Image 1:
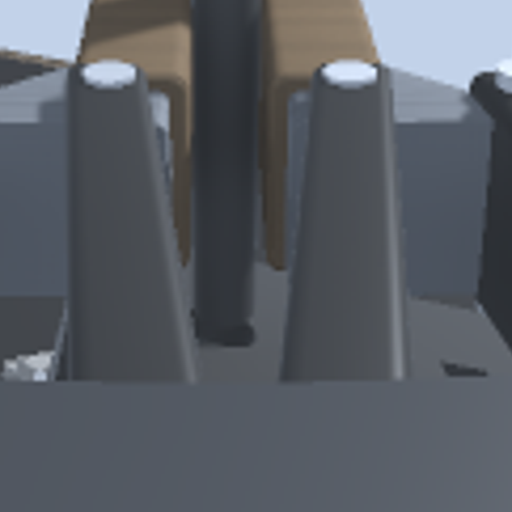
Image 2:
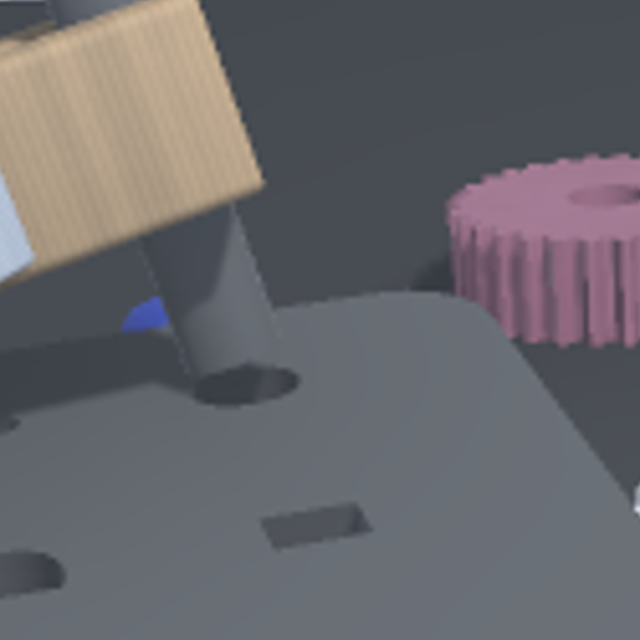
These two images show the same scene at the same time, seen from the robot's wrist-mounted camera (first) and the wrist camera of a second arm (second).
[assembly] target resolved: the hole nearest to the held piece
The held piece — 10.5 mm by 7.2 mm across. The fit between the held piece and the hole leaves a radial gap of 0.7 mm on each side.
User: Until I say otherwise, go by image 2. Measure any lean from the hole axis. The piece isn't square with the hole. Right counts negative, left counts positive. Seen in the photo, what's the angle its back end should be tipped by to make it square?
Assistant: -15°

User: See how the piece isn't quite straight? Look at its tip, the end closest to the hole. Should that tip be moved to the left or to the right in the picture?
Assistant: Left

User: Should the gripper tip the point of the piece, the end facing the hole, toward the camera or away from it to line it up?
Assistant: Away from it

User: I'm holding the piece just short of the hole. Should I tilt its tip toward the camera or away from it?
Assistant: Away from the camera.
